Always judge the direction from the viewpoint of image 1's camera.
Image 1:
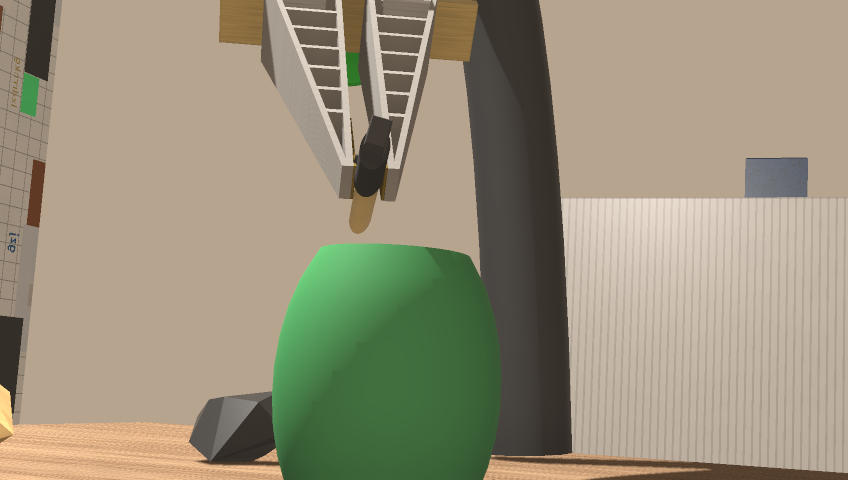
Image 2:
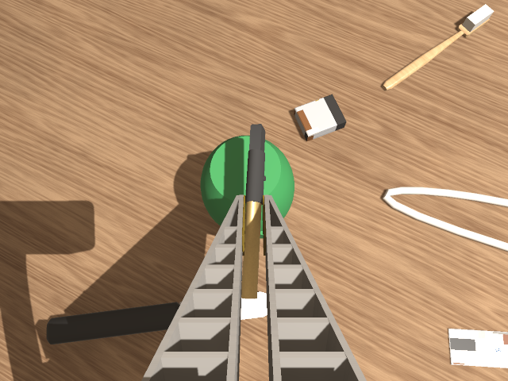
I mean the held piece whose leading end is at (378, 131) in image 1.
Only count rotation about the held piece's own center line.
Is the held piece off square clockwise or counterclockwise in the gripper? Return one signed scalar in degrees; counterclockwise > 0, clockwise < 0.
-14
